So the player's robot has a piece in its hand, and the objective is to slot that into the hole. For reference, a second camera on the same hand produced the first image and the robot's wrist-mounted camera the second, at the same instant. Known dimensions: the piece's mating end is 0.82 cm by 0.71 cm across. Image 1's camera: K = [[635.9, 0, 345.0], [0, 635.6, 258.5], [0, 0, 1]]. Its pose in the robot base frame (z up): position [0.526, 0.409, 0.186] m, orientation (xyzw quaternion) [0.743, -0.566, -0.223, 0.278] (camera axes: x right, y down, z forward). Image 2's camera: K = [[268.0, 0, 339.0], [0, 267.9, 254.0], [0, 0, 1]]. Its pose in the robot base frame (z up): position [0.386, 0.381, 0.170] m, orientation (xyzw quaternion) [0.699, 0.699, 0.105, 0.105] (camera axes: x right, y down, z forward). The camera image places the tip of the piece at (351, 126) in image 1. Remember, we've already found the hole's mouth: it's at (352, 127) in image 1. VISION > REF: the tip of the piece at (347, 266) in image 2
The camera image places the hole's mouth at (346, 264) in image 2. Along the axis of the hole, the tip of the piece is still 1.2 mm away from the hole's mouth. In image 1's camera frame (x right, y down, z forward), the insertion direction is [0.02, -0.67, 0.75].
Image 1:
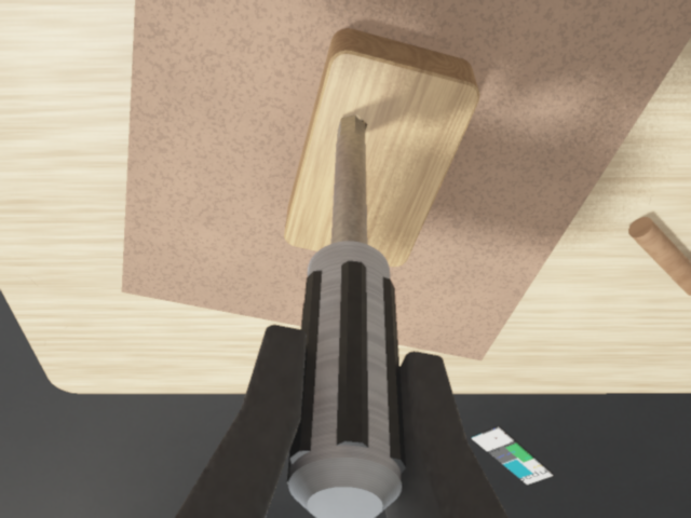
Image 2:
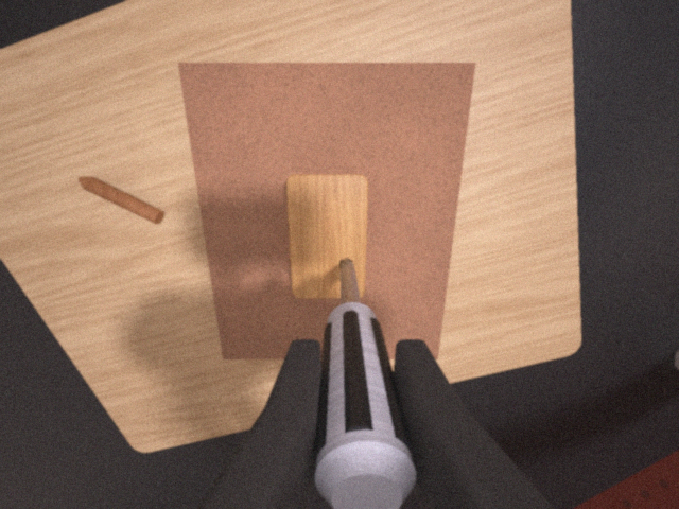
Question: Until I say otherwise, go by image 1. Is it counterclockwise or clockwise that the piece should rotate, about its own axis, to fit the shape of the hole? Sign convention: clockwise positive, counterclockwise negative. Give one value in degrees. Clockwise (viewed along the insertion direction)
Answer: 0
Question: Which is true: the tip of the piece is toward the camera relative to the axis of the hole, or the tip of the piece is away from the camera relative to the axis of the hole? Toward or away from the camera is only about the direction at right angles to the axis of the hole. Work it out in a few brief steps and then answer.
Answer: Image 1: tip at (351, 126), hole at (352, 127)
Image 2: tip at (347, 266), hole at (346, 264)
Let g be the gap along the axis, d the offset away from image 1's camera, and s the offset to the right in image 1
s ≈ -0.4 mm
In image 1 it looks -0.3 mm out along the axis: 0.5 g + 0.87 d = -0.3
In image 2 it looks 1.2 mm out along the axis: 0.33 g - 0.93 d + 0.17 s = 1.2
Solving: g = 1.1 mm, d = -1.0 mm
Final answer: Toward
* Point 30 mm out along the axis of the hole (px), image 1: (351, 188)
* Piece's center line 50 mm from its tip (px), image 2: (351, 309)
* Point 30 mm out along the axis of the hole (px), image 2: (347, 285)
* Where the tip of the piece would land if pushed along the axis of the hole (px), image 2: (347, 265)
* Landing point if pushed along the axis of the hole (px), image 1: (351, 124)
